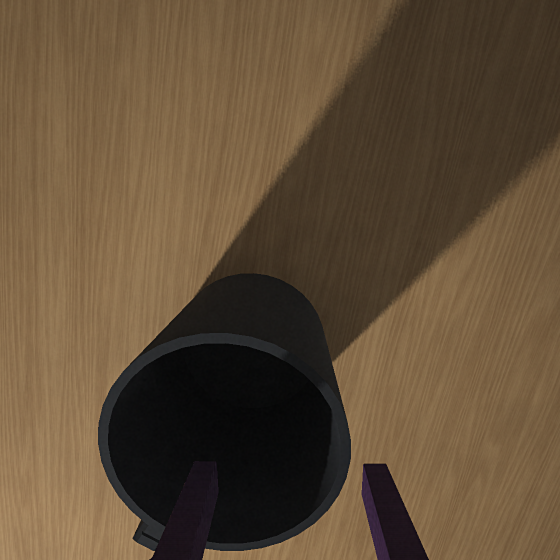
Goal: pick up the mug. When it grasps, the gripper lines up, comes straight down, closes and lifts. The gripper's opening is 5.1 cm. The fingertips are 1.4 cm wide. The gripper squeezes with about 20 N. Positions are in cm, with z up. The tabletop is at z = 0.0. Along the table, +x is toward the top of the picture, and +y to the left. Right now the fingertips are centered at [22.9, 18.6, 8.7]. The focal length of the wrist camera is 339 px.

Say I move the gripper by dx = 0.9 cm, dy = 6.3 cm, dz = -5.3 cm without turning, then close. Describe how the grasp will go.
It's held firmly, and lifts cleanly.

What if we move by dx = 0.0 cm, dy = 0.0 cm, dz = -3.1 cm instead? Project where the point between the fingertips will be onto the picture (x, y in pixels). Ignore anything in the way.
[289, 422]

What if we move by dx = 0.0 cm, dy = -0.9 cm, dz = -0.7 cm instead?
[314, 465]

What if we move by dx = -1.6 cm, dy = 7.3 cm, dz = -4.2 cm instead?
[141, 434]

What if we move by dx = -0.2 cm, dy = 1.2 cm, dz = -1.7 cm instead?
[260, 447]
